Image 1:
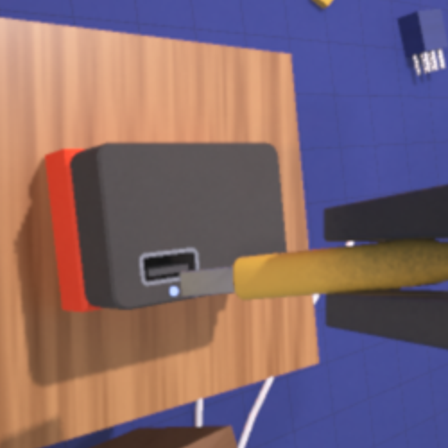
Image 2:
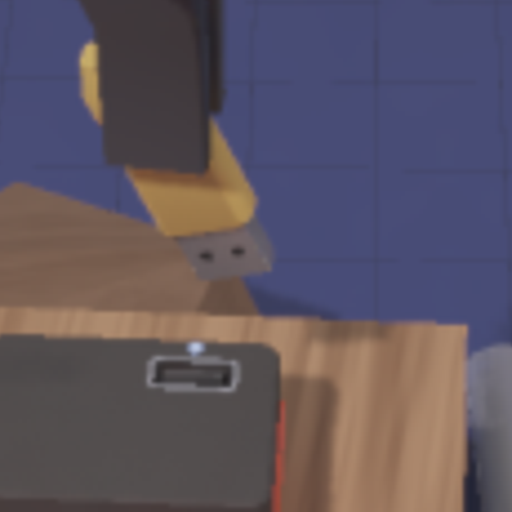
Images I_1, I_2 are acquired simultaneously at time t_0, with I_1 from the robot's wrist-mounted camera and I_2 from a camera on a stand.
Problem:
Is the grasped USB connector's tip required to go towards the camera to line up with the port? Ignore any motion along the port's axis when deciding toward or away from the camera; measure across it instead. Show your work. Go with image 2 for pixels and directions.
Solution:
Image 2: tip at (237, 266), port at (193, 374)
Image 1: tip at (200, 283), port at (170, 266)
Let g be the gap along the axis, d the offset away from image 2's camera, and s the offset to the right in image 2
s ≈ 7.3 mm
In image 2 it looks 16.4 mm out along the axis: 0.68 g + 0.73 d - 0.01 s = 16.4
In image 1 it looks 3.2 mm across the axis (down is positive): 0.98 d + 0.2 s = 3.2
Solving: g = 22.3 mm, d = 1.8 mm
Final answer: yes
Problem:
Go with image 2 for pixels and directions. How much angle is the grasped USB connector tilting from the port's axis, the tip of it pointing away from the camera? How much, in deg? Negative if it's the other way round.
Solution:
1
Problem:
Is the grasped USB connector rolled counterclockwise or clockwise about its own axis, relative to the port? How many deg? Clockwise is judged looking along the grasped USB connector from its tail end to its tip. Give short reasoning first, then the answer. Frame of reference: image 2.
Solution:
Across its tip, its midline runs from (202, 271) to (273, 261)
Matched to the port, that would run from (201, 274) to (274, 258)
So it's rolled about 5° clockwise
Final answer: clockwise, 5°
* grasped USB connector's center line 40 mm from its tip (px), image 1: (407, 264)
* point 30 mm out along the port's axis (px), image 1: (256, 266)
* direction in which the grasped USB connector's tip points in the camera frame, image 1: [-0.89, 0.10, 0.44]
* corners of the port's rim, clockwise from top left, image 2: (154, 360), (234, 363), (232, 387), (151, 384)
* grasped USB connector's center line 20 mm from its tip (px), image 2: (189, 181)
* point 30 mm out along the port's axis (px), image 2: (189, 240)
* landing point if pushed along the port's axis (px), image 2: (238, 365)
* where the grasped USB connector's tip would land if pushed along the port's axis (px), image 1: (141, 281)
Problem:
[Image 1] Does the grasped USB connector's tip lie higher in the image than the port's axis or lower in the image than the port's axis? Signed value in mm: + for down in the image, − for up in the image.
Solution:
3.3
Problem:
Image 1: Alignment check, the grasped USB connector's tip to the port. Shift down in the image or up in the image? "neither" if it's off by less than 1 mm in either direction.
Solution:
up
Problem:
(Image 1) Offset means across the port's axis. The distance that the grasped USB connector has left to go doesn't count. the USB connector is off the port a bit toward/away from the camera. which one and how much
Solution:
toward, 6.7 mm
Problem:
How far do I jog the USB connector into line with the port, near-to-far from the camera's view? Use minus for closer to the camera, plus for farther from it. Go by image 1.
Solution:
+6.7 mm
